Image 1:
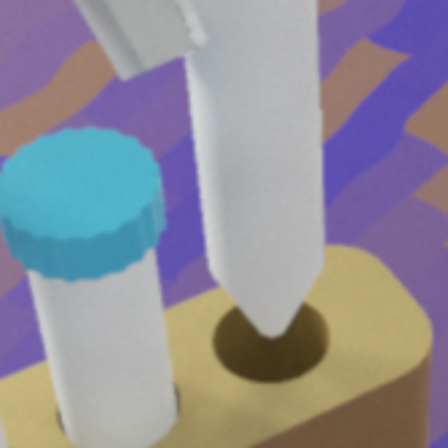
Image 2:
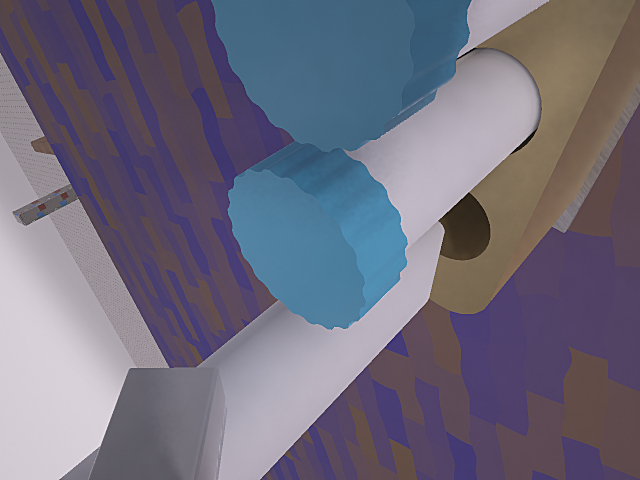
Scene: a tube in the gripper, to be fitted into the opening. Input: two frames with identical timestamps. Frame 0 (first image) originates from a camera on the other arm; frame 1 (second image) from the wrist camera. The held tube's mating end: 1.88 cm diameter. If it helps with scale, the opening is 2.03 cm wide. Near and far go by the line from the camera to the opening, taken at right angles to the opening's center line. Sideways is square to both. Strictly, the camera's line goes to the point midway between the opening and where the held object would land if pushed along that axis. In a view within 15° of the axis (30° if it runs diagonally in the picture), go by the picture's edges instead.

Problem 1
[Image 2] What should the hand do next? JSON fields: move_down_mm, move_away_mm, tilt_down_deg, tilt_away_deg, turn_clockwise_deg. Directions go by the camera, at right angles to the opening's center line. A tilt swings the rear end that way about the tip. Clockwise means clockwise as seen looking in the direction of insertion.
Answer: {"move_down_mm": 0.7, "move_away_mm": -0.2, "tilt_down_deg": 0, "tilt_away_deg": 0, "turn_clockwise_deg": 0}
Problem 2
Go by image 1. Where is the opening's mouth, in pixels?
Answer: (271, 338)
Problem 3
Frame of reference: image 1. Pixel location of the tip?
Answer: (272, 325)
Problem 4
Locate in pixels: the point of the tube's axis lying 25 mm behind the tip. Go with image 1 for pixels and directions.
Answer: (264, 220)
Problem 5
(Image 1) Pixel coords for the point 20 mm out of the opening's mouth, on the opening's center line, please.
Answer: (265, 257)
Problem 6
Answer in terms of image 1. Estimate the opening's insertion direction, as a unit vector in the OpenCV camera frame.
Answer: [0.01, 0.70, 0.72]
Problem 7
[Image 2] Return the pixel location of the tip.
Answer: (434, 228)
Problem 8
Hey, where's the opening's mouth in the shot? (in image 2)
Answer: (447, 221)
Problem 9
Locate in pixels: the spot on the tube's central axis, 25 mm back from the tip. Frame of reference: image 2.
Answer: (364, 294)
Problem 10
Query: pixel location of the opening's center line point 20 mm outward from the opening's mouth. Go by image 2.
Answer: (394, 270)
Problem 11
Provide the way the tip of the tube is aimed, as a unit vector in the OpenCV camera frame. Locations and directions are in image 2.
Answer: [0.66, -0.51, 0.56]
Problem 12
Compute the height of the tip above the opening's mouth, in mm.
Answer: 3.9
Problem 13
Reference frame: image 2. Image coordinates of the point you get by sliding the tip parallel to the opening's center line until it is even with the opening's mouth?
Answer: (444, 219)
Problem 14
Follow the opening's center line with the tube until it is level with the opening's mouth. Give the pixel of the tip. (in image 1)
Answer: (273, 341)
